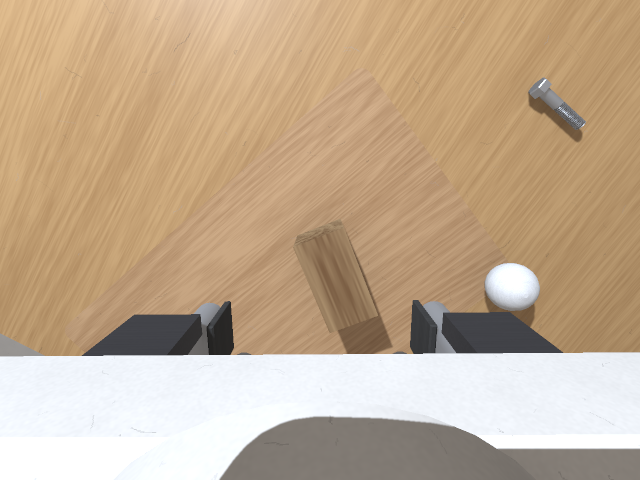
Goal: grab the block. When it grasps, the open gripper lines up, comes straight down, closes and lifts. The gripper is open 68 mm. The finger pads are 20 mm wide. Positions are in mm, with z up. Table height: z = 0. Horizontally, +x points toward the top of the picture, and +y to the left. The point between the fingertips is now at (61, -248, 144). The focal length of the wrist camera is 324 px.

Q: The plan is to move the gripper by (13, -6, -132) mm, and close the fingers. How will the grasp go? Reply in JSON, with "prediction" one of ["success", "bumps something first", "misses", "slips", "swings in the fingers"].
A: {"prediction": "success"}

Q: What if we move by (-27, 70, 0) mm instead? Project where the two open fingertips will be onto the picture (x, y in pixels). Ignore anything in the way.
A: (61, 386) and (231, 385)

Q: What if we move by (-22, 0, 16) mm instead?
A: (224, 403) and (419, 402)

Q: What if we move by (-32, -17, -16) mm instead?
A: (283, 372) and (434, 371)

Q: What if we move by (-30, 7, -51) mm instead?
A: (248, 330) and (370, 329)

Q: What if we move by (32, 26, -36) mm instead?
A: (194, 224) and (338, 223)
